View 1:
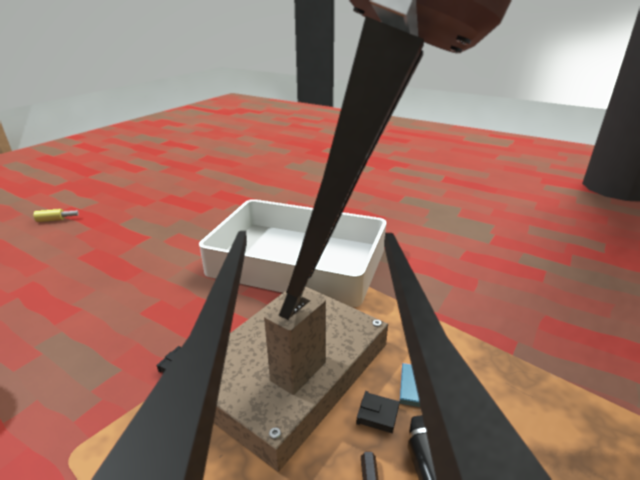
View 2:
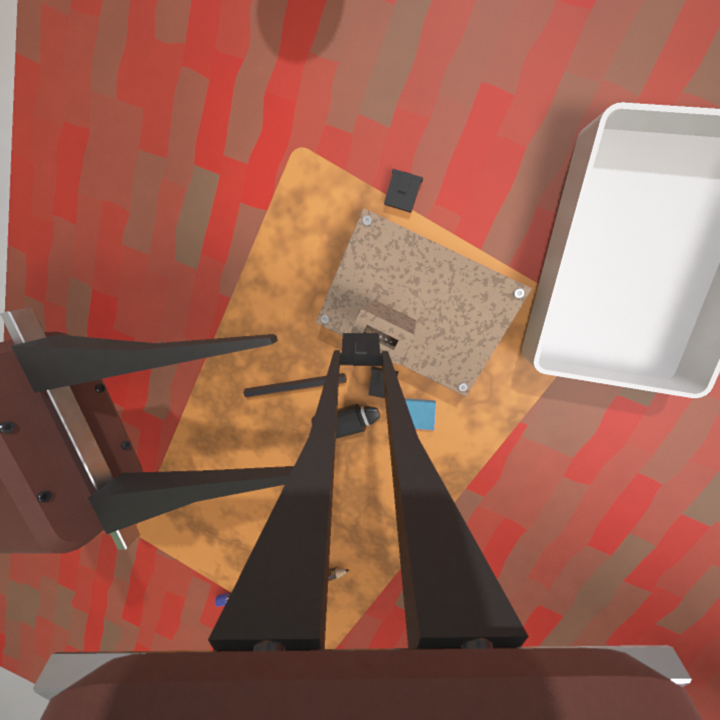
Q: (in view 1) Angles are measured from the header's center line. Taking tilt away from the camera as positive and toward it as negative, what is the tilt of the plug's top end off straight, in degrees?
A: +5°

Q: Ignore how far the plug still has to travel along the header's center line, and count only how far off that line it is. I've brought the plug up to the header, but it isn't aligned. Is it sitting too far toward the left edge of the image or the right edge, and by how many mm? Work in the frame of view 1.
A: The left edge, 3.6 mm

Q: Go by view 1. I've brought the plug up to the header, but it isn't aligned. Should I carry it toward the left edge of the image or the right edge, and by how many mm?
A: The right edge, 3.6 mm

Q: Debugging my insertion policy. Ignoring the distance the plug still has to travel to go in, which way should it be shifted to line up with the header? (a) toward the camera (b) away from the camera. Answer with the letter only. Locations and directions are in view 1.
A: b

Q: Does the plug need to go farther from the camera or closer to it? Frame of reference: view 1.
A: Farther from the camera, by 8.8 mm.

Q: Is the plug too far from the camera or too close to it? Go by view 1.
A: Too close to the camera, by 8.8 mm.

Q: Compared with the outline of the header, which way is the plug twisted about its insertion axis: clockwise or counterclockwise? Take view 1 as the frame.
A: It's twisted counterclockwise.

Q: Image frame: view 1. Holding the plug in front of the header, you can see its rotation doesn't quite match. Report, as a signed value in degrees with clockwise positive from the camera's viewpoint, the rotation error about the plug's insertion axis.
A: -22 degrees

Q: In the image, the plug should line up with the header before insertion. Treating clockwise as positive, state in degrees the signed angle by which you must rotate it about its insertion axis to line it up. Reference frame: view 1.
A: +22°

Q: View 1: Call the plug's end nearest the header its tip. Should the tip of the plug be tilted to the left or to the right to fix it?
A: The tip should be tilted to the right.
